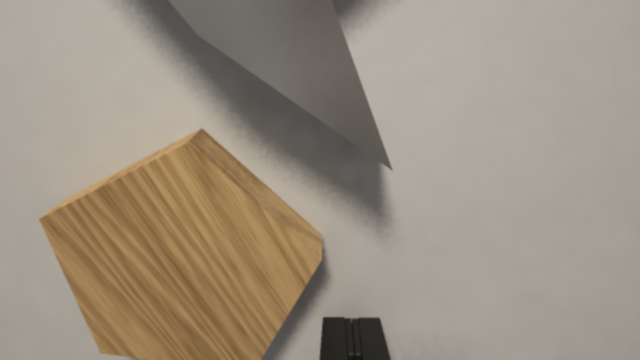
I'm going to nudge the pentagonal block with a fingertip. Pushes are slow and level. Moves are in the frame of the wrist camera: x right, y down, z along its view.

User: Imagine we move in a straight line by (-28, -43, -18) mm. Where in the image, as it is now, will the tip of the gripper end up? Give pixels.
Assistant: (251, 194)

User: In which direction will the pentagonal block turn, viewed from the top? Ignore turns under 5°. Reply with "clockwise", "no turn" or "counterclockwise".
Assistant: counterclockwise

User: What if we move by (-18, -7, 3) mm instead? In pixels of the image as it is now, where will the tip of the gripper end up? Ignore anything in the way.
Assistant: (294, 304)
